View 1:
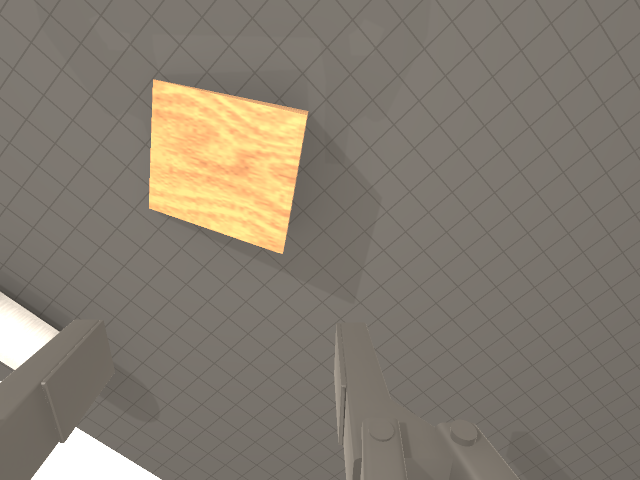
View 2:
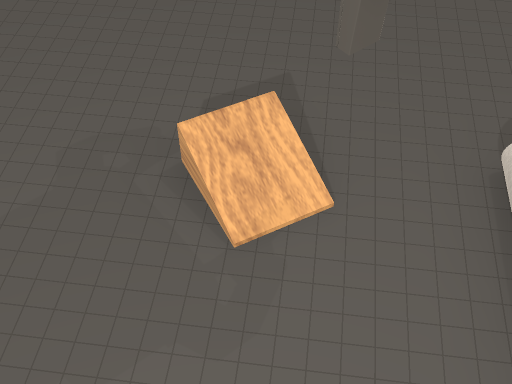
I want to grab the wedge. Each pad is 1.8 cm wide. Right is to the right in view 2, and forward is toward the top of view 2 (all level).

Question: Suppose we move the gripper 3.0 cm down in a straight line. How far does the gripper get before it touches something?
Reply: All the way
